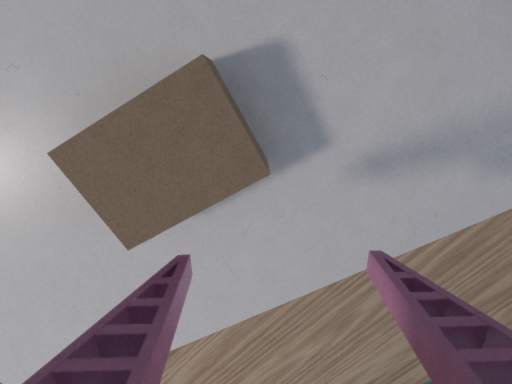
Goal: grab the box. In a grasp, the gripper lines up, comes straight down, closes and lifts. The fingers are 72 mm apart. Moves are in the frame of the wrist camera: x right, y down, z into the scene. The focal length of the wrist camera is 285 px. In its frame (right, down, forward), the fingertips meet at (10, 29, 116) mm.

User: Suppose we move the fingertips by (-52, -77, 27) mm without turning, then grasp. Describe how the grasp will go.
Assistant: It slips out as the fingers close.
